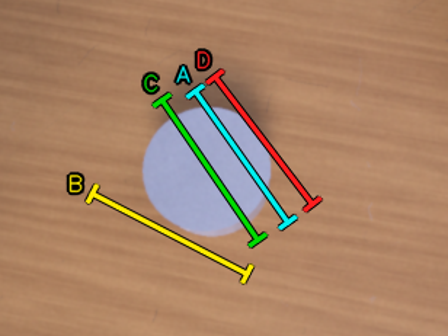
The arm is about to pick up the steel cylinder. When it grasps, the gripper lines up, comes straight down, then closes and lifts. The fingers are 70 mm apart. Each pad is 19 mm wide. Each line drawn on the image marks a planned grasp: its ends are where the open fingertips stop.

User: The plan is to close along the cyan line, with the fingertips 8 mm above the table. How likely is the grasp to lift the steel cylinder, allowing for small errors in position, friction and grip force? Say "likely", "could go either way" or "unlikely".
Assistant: likely
